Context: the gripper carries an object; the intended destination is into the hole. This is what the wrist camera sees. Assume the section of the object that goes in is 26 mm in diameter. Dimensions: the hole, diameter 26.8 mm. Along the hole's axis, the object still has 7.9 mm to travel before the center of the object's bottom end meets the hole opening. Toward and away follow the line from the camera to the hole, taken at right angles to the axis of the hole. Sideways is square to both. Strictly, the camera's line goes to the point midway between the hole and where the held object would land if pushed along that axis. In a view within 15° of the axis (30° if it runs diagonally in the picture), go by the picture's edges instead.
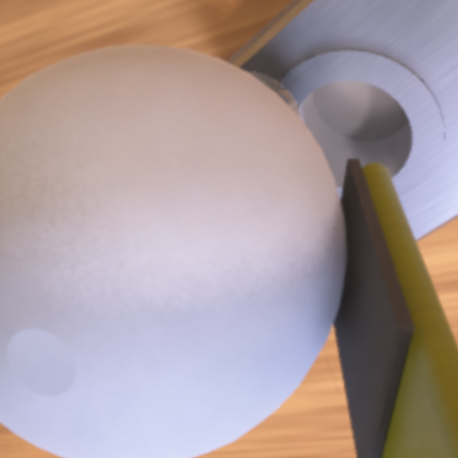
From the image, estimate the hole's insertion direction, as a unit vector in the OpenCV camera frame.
[0.26, -0.40, 0.88]
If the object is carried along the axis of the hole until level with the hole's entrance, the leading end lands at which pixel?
[257, 112]
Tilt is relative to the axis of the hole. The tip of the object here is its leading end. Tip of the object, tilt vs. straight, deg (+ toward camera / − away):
-8°
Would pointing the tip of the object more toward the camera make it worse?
No
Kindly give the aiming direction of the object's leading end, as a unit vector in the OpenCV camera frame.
[0.24, -0.27, 0.93]
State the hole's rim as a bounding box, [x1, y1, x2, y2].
[292, 80, 412, 189]
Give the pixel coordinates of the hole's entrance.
[350, 137]
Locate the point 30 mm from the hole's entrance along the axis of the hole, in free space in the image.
[330, 205]
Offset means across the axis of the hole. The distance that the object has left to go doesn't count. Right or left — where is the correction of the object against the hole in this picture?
Right
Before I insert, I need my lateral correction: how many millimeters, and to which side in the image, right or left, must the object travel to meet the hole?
21.3 mm, right
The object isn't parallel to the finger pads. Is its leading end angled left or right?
right
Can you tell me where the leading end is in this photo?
[248, 127]
